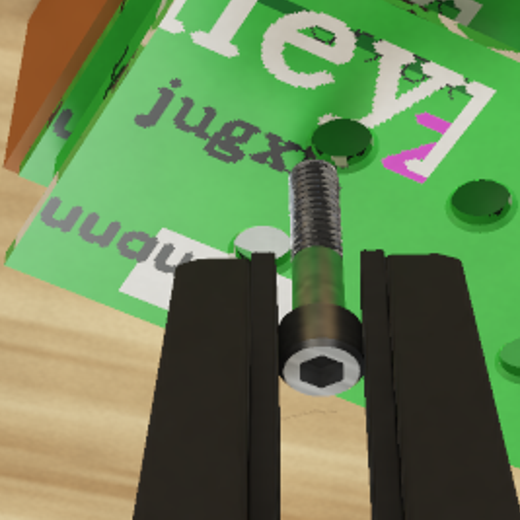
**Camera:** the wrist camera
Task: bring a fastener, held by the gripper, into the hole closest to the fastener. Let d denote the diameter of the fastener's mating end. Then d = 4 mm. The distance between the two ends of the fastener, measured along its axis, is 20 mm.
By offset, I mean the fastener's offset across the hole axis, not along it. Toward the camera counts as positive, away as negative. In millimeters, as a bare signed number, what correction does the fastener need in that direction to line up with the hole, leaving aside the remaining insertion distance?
1.5
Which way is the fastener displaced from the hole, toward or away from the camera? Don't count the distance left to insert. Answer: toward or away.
away
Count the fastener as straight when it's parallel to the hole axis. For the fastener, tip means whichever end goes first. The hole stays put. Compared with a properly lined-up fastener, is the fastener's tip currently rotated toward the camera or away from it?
The tip is rotated 3° toward the camera.
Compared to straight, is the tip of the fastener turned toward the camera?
Yes
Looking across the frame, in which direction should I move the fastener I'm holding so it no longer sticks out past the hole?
To the right.
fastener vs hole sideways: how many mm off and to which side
2.3 mm, left
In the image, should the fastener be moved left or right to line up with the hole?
Right
